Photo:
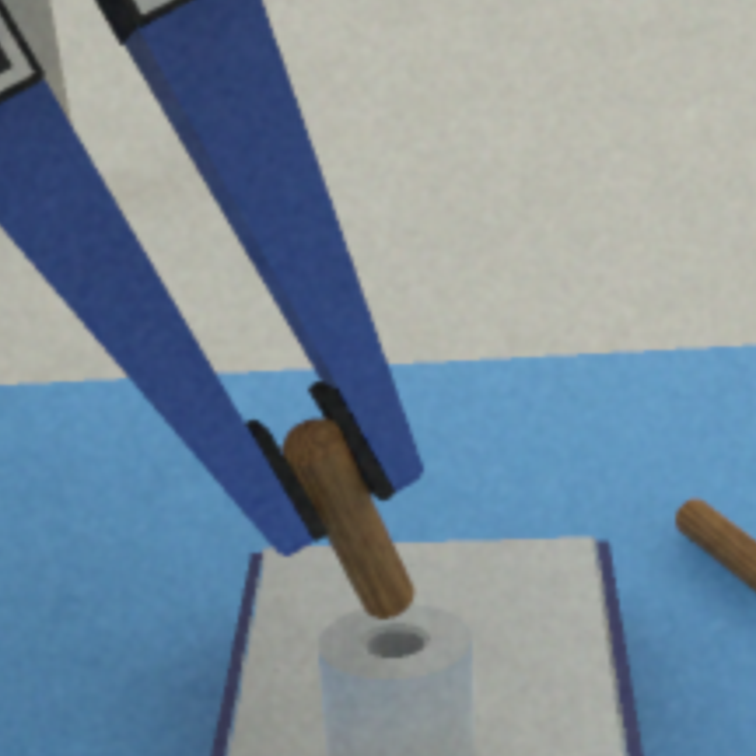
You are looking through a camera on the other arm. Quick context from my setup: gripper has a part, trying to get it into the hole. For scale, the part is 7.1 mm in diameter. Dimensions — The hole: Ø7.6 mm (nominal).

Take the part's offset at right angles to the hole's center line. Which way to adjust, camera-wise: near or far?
Near.
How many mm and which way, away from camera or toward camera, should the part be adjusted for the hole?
1.5 mm toward the camera.
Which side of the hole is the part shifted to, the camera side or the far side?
The far side, 1.5 mm.
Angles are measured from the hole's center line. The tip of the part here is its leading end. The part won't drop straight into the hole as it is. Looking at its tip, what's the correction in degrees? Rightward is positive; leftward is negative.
-14.2°
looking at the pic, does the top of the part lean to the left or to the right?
left
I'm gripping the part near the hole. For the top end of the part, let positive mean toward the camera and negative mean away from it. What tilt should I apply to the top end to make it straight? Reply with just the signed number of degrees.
-25.3
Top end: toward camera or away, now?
toward
